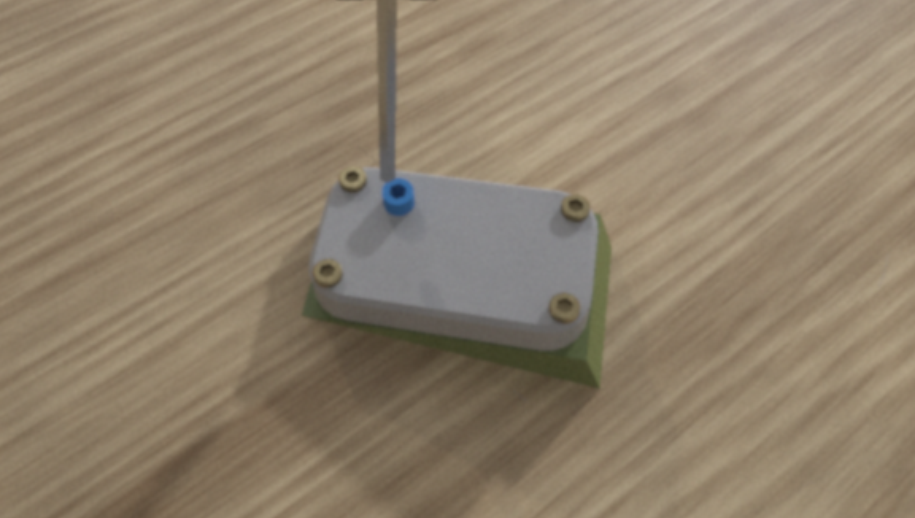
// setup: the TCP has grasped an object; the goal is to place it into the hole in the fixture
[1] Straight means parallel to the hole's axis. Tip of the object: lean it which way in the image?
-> Right

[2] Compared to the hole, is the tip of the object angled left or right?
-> Left.

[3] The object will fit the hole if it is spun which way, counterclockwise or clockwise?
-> clockwise

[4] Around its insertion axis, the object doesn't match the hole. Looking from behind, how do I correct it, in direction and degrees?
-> Clockwise by 11°

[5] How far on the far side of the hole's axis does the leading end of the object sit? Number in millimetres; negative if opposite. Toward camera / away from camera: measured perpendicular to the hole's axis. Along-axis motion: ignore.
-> -1.5

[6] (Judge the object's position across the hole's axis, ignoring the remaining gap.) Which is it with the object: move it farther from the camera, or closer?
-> Move it farther from the camera, 1.5 mm.

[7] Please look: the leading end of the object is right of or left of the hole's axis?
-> left

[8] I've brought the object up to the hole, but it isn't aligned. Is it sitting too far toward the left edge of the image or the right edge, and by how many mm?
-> The left edge, 1.8 mm

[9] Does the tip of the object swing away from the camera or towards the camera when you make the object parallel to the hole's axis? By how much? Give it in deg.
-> 5° towards

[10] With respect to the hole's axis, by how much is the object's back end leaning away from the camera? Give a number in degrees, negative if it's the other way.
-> -5

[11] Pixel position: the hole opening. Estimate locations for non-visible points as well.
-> [397, 191]

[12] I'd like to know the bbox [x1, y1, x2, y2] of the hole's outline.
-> [388, 183, 406, 198]

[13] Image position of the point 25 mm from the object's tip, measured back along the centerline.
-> [387, 112]

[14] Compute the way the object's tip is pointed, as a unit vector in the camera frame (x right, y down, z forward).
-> [0.01, 0.51, 0.86]

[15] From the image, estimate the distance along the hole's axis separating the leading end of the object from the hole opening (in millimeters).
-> 8.6

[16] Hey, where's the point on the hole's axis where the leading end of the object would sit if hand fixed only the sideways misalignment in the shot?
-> [395, 169]
